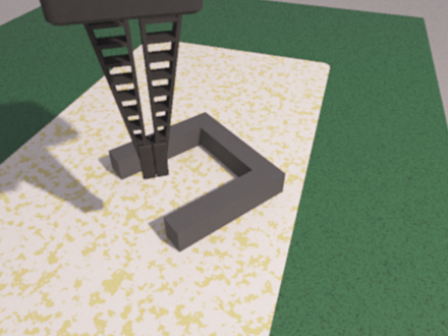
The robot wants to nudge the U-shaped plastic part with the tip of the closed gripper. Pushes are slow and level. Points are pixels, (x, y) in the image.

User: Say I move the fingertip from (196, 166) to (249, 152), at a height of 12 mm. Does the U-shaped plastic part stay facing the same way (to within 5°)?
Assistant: Yes

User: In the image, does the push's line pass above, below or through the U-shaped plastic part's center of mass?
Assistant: Through it

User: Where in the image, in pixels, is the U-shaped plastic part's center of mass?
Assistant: (205, 165)
